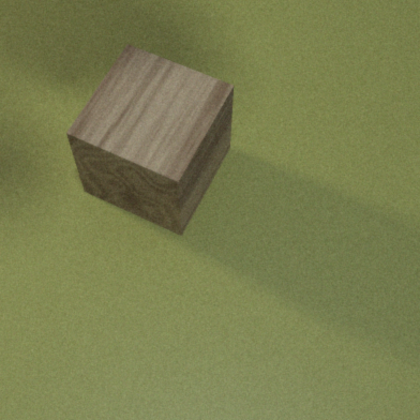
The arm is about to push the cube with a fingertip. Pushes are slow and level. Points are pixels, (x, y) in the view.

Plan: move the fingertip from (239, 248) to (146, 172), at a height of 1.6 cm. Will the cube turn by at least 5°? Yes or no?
Yes

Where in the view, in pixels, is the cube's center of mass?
(155, 141)

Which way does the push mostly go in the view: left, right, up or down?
left
